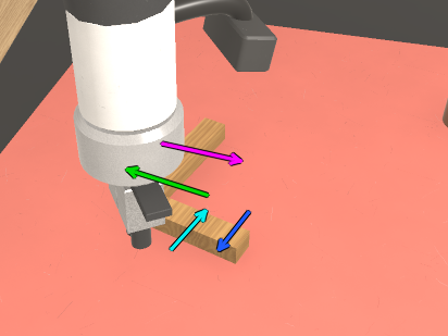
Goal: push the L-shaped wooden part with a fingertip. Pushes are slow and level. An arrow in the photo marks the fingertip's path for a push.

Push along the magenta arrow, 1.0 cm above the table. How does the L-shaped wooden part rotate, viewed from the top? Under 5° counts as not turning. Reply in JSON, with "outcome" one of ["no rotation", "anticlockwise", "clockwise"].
{"outcome": "clockwise"}
